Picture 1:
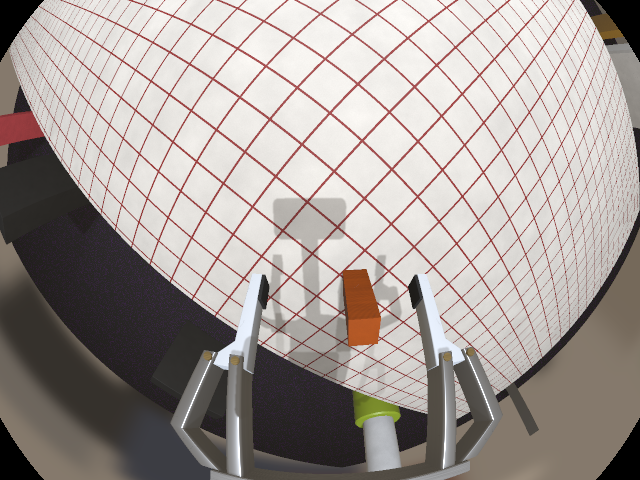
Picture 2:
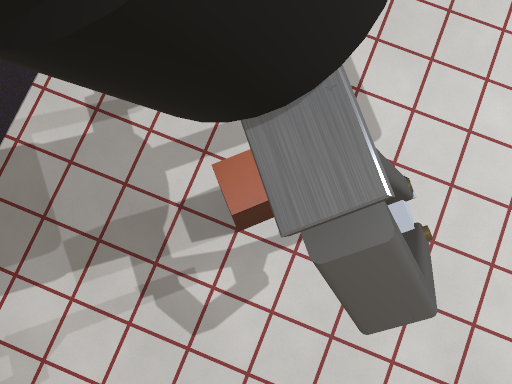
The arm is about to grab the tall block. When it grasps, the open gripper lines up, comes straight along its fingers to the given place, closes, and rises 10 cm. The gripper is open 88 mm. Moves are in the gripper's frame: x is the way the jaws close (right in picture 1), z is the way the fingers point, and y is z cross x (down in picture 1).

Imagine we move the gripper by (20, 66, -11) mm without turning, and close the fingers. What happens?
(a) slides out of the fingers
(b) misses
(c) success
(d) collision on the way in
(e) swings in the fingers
c

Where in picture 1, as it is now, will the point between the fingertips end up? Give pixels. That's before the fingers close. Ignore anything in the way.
(360, 334)

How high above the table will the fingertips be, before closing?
62 mm

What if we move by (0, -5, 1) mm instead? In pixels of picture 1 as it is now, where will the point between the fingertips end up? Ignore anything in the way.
(341, 275)

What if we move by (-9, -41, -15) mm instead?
(326, 259)
